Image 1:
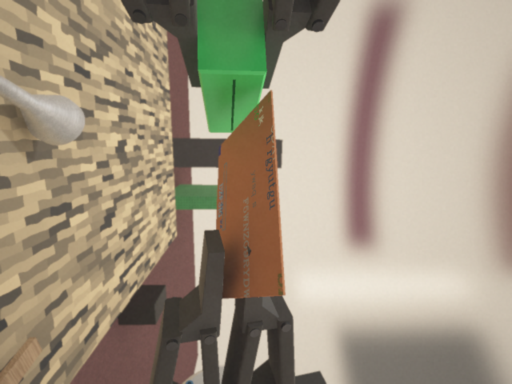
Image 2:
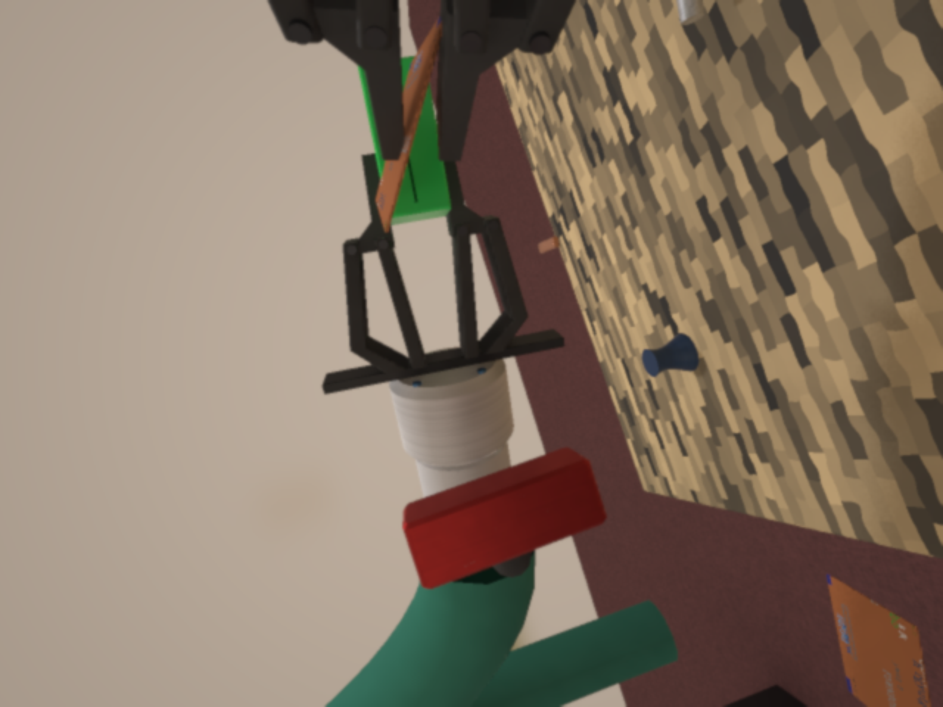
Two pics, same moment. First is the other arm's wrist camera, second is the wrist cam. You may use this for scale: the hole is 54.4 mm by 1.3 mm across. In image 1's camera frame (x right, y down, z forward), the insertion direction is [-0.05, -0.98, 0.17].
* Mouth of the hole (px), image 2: (404,137)
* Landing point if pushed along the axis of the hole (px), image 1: (241,110)
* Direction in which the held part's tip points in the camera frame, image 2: [-0.21, -0.39, 0.90]
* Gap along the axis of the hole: 7.2 mm
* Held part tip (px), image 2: (393,134)
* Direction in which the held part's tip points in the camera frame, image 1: [-0.02, -0.92, 0.39]
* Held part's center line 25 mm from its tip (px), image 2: (397,133)
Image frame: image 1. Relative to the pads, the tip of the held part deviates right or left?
Right
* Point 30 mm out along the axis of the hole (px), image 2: (403,115)
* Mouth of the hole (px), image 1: (232,110)
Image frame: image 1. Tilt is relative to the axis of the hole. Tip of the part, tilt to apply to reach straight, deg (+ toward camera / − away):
14°
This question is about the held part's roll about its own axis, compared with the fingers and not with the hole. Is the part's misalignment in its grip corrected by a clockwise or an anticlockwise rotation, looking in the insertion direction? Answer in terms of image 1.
Anticlockwise
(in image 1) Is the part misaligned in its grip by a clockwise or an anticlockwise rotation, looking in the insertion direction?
Clockwise
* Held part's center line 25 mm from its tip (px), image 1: (241,163)
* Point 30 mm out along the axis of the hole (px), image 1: (234,164)
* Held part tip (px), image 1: (241,122)
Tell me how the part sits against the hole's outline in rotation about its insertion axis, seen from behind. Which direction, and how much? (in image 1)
Clockwise, 27 degrees
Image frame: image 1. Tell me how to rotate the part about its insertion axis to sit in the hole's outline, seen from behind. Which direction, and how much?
Counterclockwise, 27 degrees
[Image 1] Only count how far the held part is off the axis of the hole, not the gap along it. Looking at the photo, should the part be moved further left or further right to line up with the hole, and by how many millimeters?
Further left, 4.5 mm
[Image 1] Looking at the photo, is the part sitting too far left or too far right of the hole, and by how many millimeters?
Too far right, 4.5 mm
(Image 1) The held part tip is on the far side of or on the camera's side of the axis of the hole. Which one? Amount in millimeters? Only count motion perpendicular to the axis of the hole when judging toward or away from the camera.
0.1 mm to the far side
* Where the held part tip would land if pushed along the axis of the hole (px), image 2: (394,139)
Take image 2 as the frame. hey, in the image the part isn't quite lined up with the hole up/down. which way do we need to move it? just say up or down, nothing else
up
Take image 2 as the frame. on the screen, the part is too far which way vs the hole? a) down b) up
a
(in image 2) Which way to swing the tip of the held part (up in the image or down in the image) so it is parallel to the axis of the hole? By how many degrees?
13° down
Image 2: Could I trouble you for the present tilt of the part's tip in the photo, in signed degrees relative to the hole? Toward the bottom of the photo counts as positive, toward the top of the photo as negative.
-13°
